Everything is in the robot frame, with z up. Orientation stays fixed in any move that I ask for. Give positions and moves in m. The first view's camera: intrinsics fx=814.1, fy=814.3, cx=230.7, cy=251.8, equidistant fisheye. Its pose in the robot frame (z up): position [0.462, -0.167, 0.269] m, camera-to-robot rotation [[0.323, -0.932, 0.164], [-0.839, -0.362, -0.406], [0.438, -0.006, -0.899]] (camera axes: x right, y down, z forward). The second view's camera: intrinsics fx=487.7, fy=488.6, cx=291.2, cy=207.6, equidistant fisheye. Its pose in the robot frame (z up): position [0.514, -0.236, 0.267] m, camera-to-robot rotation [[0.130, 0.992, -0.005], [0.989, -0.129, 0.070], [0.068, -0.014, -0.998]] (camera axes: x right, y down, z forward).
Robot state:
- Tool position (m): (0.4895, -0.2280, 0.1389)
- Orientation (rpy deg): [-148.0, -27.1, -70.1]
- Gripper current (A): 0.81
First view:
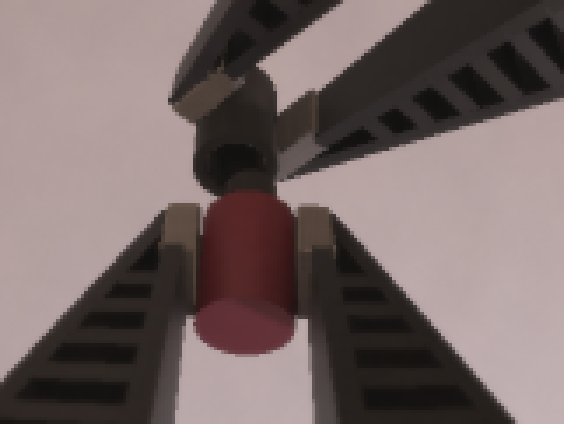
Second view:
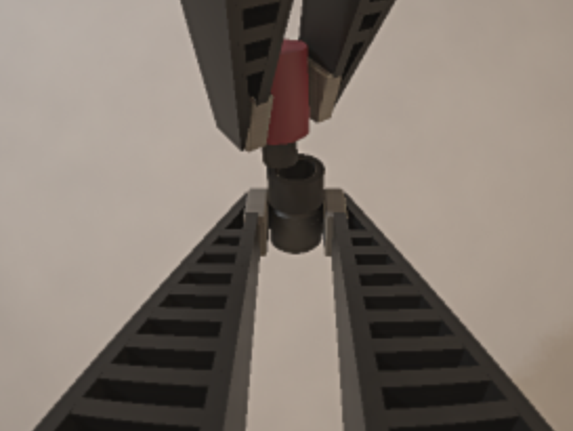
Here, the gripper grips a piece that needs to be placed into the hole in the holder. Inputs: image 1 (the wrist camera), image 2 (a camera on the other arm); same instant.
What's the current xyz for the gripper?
(0.4895, -0.2280, 0.1389)

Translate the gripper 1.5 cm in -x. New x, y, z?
(0.4745, -0.2280, 0.1389)
